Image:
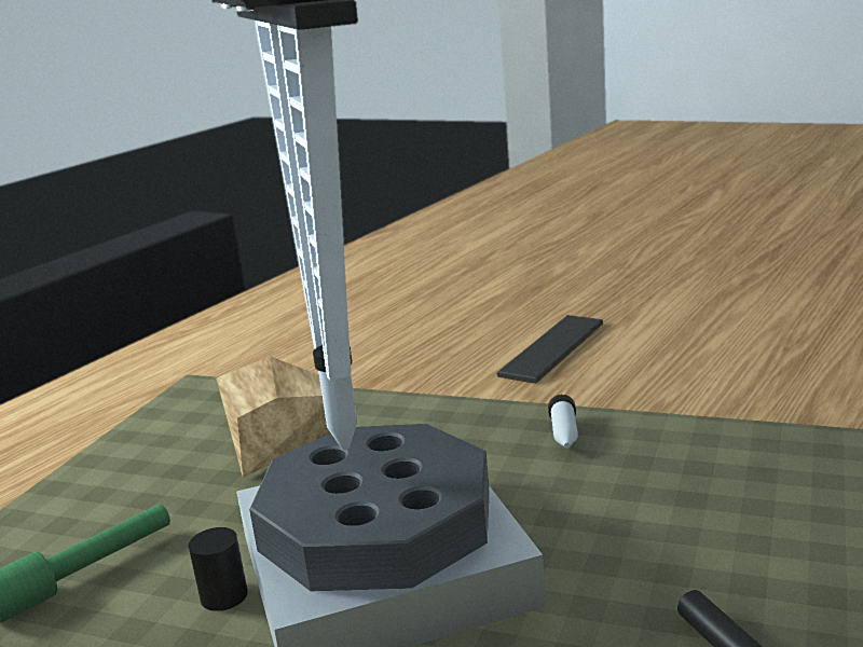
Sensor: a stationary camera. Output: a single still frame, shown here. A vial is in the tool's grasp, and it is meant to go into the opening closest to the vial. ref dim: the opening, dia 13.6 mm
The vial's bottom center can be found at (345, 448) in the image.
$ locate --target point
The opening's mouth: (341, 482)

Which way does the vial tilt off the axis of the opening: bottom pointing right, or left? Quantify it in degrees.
0.0°
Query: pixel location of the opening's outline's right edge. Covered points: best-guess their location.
(359, 479)
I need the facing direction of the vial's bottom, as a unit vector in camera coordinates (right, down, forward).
[0.09, 0.93, 0.37]
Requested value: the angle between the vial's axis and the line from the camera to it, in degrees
62.1°
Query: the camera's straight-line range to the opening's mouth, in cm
36.8 cm
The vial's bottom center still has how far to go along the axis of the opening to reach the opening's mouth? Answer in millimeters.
13.5 mm
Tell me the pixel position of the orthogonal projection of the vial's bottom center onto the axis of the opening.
(337, 450)
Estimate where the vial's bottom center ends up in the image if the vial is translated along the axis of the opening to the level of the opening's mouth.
(350, 480)
